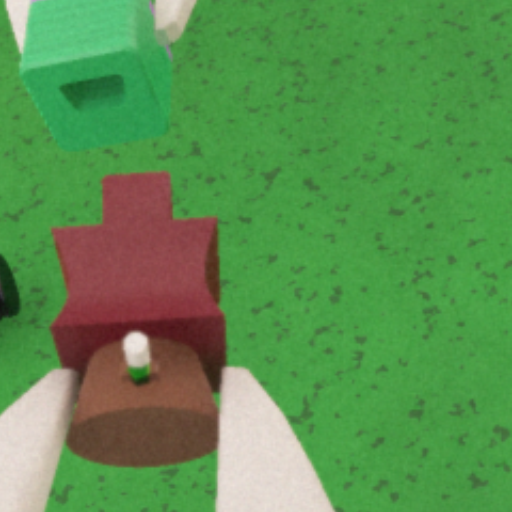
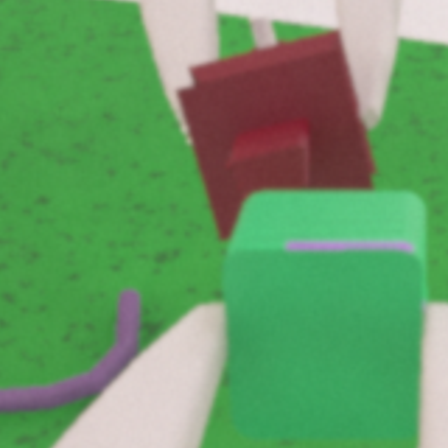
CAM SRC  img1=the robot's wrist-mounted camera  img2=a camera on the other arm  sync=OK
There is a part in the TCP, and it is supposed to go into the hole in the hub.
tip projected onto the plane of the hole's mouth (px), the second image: [249, 243]
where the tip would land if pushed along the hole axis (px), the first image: [143, 73]
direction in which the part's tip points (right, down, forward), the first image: [-0.04, -0.86, 0.50]
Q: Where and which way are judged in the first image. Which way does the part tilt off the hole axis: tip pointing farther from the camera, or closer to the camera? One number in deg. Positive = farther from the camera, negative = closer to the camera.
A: -3
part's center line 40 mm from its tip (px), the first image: [145, 396]
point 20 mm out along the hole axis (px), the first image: [88, 176]
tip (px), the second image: [271, 175]
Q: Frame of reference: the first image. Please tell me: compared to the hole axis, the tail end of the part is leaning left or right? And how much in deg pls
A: right, 4°
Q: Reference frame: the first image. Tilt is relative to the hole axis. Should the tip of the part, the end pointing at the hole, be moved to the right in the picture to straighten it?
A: Yes
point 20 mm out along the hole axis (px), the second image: [340, 207]
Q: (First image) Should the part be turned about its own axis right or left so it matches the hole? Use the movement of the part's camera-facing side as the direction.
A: left
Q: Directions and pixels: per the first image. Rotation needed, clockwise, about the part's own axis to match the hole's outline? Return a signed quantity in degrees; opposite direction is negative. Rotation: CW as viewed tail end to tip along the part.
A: -13
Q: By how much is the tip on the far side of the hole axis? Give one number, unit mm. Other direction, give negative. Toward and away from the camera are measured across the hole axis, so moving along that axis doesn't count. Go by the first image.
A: -6
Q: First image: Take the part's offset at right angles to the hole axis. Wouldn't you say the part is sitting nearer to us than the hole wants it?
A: Yes
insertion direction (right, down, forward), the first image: [0.03, -0.84, 0.55]
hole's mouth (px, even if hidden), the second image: [329, 262]
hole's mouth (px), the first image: [95, 94]
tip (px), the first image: [137, 184]
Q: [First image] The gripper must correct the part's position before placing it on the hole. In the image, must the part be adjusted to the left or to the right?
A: To the left
